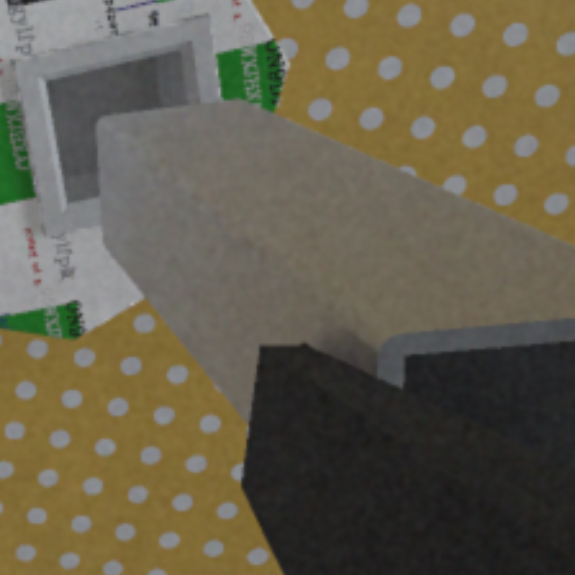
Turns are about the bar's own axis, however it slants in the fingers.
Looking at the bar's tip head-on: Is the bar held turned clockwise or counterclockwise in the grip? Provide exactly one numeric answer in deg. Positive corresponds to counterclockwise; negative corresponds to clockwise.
-9
